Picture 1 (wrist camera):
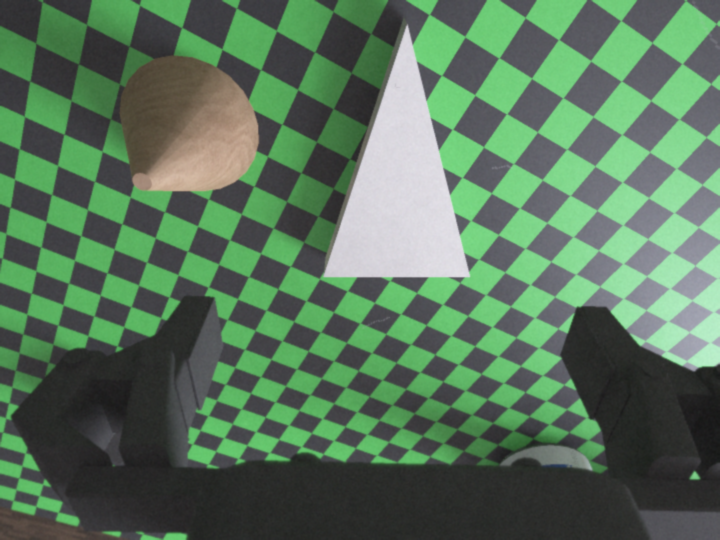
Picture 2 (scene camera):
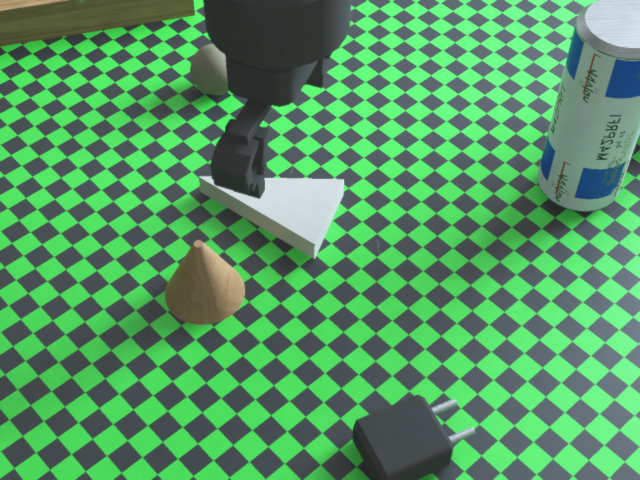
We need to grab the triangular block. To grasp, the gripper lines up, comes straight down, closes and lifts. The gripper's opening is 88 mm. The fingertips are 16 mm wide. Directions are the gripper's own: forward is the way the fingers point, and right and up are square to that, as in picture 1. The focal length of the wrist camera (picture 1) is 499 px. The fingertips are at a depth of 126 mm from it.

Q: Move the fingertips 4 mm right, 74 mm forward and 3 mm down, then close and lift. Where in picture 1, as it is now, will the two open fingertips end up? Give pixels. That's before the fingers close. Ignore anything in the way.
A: (277, 202) and (510, 208)

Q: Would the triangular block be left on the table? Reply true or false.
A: false
